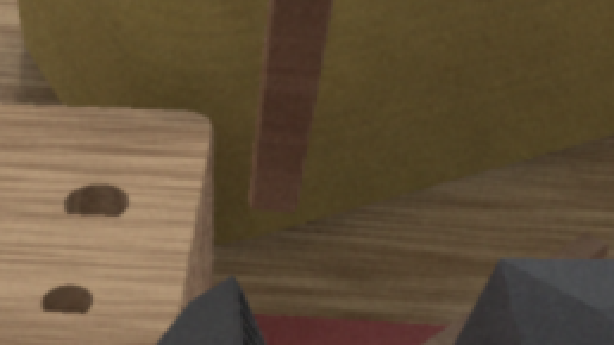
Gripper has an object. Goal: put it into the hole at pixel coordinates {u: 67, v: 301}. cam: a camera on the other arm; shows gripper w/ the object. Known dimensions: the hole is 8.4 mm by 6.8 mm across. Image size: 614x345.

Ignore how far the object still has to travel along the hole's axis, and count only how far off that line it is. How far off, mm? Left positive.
-32.3 mm

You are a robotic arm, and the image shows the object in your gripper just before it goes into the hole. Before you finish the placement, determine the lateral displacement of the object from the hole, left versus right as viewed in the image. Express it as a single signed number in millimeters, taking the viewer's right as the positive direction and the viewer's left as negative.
+32.3 mm

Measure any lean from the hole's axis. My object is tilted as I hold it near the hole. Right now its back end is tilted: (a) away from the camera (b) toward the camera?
b

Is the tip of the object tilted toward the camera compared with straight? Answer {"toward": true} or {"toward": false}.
{"toward": false}

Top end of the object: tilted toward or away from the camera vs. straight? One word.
toward
